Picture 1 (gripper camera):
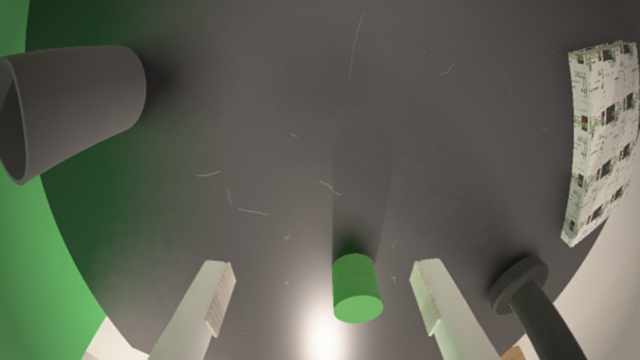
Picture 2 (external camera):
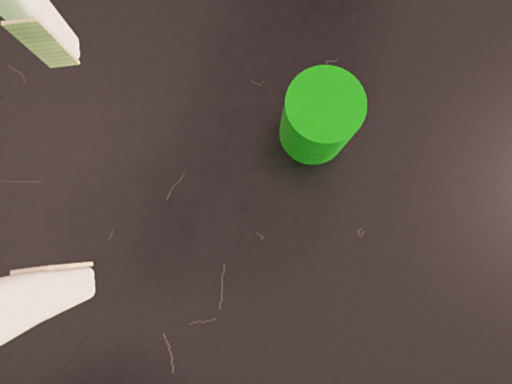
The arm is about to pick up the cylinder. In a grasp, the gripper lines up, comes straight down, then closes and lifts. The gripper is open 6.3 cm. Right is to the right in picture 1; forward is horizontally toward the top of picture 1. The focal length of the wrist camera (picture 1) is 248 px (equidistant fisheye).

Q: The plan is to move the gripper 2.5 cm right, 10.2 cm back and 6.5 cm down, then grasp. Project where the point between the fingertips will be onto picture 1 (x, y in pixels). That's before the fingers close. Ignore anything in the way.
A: (353, 301)

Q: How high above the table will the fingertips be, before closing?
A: 2.9 cm

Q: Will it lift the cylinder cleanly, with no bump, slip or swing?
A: Yes.

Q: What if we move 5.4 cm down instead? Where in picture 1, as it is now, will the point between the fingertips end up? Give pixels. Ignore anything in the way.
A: (322, 198)

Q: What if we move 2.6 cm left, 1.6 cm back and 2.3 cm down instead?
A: (264, 260)
